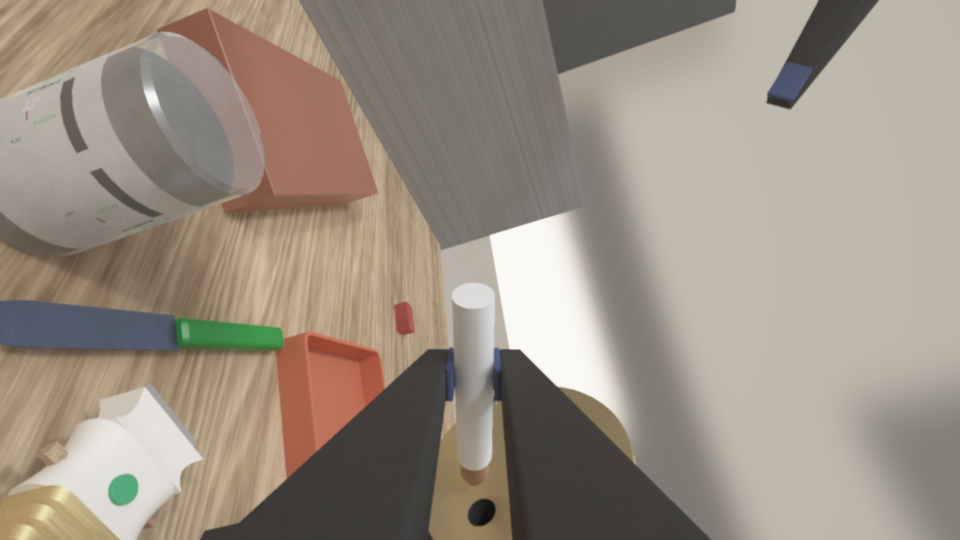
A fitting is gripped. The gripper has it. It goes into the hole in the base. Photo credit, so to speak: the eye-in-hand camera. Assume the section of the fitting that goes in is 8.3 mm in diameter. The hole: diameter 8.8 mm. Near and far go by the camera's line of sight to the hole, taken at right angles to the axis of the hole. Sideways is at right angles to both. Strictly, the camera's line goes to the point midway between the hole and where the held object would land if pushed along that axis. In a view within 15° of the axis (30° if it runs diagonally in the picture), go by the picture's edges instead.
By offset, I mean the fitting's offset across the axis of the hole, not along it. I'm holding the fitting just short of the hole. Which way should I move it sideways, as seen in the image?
Left.

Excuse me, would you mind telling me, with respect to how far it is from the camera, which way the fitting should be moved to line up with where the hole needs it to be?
Nearer the camera

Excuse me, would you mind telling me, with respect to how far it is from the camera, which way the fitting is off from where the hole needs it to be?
Too far from the camera

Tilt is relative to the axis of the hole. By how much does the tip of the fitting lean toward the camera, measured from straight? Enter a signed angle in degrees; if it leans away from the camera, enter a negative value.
-9.0°

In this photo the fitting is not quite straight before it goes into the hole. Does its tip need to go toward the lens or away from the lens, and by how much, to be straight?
Toward the lens, 9.0°

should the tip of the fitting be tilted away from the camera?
no

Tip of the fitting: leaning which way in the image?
Left
